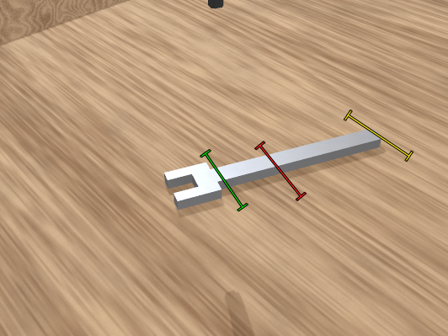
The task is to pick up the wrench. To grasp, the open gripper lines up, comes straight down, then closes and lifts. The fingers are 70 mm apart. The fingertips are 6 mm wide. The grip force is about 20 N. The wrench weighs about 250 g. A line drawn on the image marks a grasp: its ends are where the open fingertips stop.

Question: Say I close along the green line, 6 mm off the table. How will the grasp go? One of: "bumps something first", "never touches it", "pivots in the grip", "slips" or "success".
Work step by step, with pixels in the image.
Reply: Open fingertips: (205, 153) and (242, 207)
Way in: clear.
The fingers overlap it by 4 mm from their tips.
Width at the pads: 15 mm
Once gripped, the pads press on it head-on.
Weight: about 250 g
Center of mass: (269, 165), 43 mm horizontally from the middle of where it's gripped
The pads can hold that.
Answer: success
